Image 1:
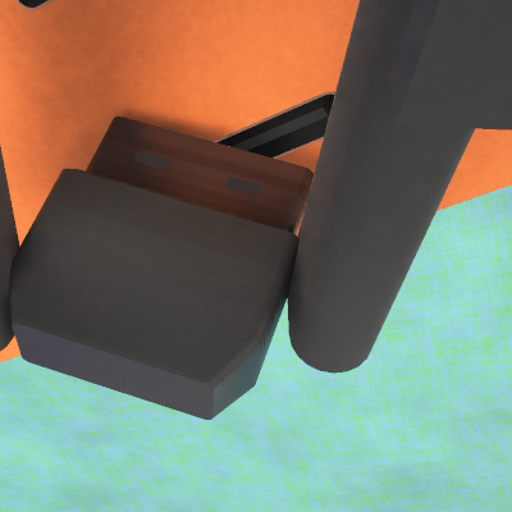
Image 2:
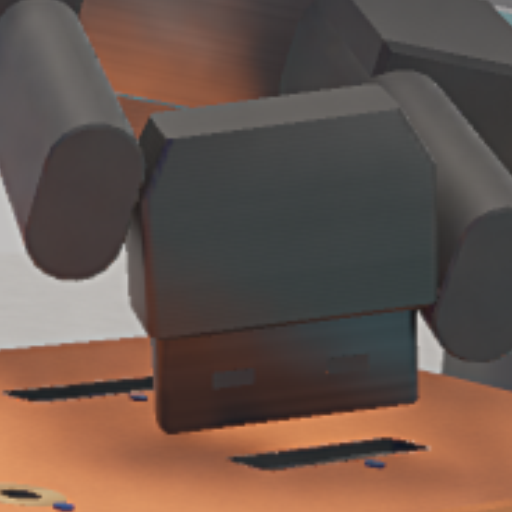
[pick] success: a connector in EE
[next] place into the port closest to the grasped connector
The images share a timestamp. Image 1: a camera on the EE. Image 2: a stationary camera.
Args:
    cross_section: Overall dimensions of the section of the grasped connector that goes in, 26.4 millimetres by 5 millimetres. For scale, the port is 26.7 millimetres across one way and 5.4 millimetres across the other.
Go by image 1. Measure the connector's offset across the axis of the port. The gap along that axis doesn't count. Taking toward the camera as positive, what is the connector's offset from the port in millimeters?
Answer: 1.1 mm

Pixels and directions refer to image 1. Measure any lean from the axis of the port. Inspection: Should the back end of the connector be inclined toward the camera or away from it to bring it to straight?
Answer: The back end should be inclined 10.8° toward the camera.

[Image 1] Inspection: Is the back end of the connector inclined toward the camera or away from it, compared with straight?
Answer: The back end is inclined 10.8° away from the camera.

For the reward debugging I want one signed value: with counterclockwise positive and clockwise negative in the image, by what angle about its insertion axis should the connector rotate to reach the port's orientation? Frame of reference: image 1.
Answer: 35.8°

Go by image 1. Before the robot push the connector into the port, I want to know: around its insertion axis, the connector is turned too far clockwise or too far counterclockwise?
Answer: Too far clockwise

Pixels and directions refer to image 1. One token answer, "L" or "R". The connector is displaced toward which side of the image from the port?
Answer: L

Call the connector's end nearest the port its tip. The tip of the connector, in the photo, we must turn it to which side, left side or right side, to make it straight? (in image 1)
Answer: left

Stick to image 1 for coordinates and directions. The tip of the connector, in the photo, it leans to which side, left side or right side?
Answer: right
